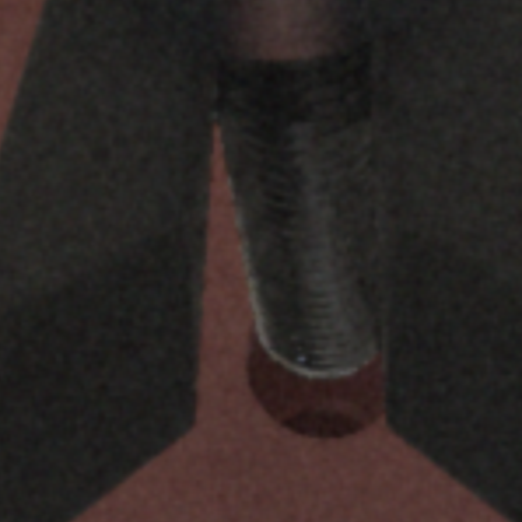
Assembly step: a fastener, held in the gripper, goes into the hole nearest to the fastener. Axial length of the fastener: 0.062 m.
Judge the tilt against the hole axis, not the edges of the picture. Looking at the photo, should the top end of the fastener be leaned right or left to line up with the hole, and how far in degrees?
Right, 3°
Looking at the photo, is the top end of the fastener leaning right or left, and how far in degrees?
Left, 3°
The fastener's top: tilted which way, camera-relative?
Toward the camera.
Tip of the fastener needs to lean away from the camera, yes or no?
No
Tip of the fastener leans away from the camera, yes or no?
Yes
